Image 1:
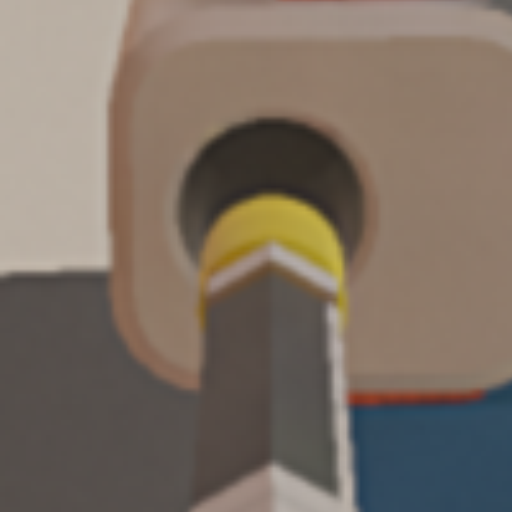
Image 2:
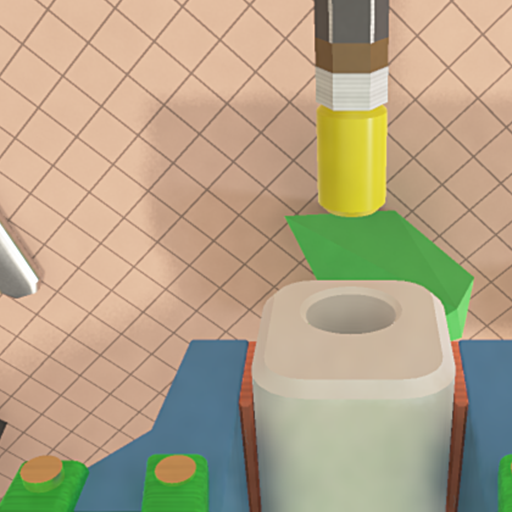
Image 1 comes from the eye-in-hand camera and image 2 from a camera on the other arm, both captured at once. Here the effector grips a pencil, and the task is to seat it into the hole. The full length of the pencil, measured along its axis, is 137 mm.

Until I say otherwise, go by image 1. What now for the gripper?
It's lined up and straight, so push it straight in.
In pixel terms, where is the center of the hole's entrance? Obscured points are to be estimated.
(271, 214)
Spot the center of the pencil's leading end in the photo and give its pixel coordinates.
(271, 263)
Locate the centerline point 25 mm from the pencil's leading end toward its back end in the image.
(272, 362)
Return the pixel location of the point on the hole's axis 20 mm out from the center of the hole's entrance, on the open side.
(271, 283)
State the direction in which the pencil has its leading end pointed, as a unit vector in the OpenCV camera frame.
[0.02, -0.33, 0.94]
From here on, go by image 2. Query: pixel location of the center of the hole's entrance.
(350, 309)
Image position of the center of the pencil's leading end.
(351, 207)
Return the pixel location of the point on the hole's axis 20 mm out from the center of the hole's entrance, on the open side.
(350, 171)
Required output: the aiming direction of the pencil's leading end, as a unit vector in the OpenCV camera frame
[0.00, 0.86, 0.51]
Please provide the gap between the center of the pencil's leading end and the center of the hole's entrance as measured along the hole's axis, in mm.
15 mm
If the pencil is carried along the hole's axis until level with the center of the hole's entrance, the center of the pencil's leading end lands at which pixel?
(351, 309)
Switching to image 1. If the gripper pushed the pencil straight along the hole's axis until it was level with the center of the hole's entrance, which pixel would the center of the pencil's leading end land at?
(271, 212)
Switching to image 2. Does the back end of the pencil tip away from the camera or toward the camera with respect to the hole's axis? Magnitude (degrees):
0°
